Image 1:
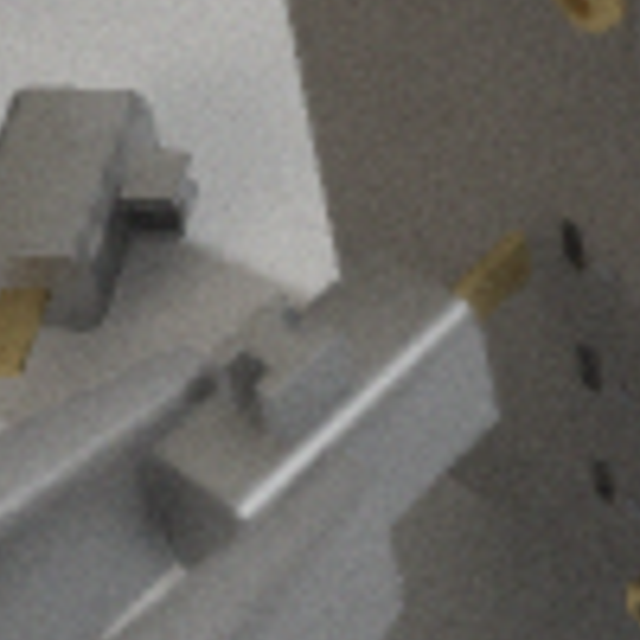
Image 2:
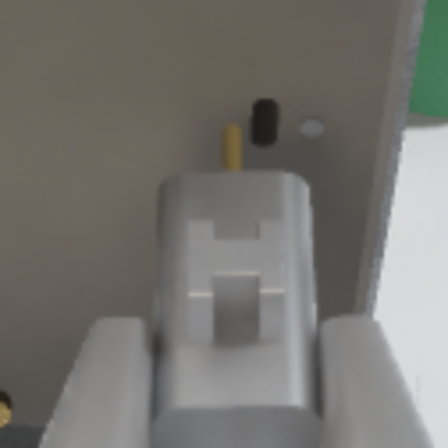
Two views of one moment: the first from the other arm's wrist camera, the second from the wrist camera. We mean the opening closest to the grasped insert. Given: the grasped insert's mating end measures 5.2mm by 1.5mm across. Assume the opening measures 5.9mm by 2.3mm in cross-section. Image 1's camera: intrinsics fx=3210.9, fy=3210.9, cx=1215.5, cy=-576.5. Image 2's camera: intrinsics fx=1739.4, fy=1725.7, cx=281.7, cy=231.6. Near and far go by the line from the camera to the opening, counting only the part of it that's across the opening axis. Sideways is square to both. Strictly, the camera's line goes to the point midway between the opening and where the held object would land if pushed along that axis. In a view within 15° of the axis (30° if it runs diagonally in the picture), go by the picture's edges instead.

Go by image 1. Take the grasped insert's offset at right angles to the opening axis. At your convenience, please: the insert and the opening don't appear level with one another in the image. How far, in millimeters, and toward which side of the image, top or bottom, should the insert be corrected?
Toward the bottom, 2.3 mm
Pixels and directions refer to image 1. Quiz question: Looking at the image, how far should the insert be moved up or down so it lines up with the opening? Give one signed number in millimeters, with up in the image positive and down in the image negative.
-2.3 mm
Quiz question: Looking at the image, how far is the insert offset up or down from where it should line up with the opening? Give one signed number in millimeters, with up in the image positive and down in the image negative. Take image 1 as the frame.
+2.3 mm
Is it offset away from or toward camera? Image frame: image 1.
Away
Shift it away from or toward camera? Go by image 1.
Toward
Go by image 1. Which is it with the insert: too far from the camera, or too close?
Too far from the camera, 1.4 mm.
